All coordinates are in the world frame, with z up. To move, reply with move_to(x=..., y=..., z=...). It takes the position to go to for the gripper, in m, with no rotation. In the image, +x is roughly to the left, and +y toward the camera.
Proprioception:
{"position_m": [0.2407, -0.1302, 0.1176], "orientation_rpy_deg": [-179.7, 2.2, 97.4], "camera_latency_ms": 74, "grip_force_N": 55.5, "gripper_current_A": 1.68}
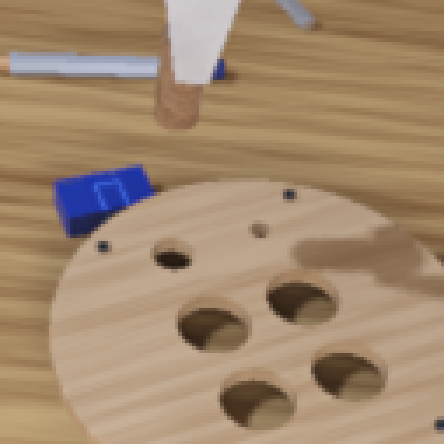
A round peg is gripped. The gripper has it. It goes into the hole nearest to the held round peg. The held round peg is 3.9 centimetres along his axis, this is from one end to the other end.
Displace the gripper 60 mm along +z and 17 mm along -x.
move_to(x=0.2237, y=-0.1302, z=0.1776)
